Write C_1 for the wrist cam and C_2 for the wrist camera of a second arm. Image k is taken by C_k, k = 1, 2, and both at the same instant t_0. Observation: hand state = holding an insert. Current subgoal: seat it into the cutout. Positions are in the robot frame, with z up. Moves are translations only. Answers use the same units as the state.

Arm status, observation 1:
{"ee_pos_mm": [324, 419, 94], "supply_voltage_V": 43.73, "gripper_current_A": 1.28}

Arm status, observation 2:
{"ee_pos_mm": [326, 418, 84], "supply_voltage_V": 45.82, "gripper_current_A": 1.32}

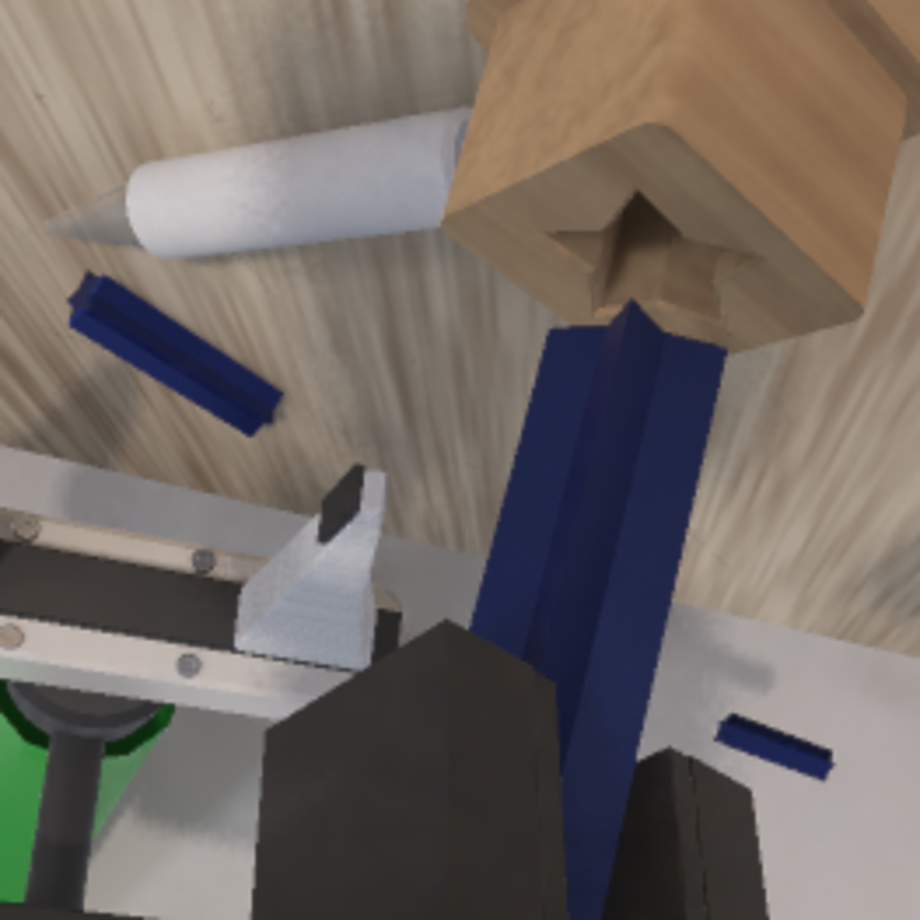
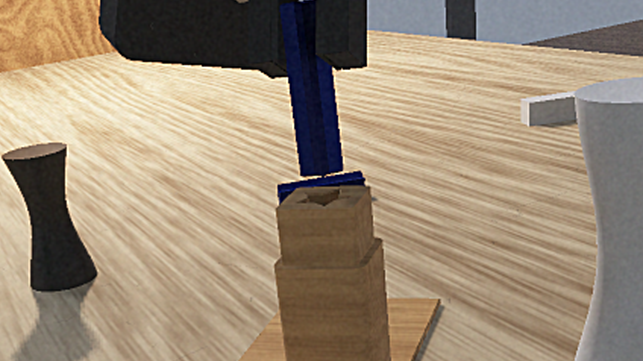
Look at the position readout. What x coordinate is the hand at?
326 mm
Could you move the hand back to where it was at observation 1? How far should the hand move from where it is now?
[-2, 1, 10]
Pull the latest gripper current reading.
1.32 A
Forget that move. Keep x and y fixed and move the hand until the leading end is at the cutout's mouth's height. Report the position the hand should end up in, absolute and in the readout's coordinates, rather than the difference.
[326, 418, 78]
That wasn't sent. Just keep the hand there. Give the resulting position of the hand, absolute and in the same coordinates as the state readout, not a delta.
[326, 418, 84]
